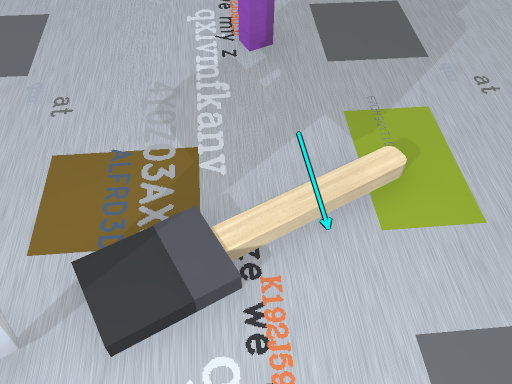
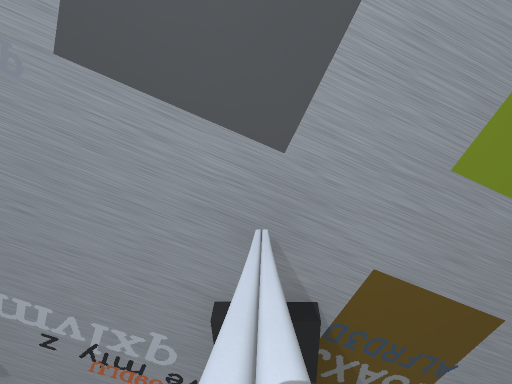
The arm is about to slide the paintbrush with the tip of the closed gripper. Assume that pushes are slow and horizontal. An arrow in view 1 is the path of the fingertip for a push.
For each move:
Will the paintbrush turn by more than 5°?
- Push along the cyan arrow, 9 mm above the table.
Yes
